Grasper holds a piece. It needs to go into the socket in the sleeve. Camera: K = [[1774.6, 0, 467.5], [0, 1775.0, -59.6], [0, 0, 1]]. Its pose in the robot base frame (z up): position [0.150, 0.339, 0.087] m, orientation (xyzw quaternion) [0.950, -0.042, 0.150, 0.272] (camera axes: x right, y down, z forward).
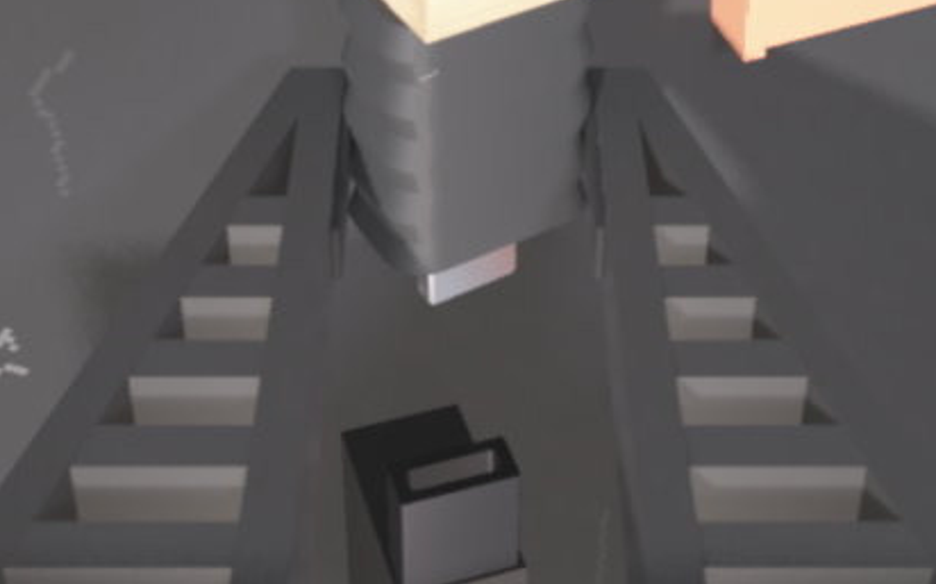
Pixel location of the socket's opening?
(453, 470)
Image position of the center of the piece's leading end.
(468, 280)
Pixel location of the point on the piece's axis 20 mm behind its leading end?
(468, 80)
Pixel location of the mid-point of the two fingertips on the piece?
(467, 91)
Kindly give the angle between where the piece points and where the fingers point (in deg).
90°
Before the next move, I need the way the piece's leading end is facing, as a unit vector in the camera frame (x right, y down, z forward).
[0.00, 0.85, 0.53]
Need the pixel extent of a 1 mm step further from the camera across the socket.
8.7
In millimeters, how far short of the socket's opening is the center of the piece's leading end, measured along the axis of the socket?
25.9 mm
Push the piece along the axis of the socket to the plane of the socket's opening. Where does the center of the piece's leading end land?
(467, 500)
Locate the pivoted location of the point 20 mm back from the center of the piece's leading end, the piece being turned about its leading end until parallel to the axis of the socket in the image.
(468, 79)
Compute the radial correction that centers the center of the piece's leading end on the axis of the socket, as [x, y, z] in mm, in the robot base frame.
[-0.2, 0.0, -3.6]
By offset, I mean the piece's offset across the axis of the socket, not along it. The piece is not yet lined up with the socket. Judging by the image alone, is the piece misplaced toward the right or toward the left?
Toward the right
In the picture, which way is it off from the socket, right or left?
right
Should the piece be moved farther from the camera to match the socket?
Yes
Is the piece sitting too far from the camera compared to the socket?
No
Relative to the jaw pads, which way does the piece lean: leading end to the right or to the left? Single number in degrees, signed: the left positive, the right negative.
0
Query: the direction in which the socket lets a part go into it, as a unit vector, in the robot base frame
[0.00, -1.00, 0.00]
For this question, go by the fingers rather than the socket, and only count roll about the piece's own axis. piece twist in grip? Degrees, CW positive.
-30°
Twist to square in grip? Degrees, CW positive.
+30°
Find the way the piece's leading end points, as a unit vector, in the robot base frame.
[0.00, -1.00, 0.00]
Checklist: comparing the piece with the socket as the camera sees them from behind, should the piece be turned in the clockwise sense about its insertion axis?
Yes
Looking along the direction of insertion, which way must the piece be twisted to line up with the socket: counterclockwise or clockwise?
clockwise
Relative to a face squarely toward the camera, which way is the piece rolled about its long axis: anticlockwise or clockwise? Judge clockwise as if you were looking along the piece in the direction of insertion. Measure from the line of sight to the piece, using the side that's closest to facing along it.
Anticlockwise
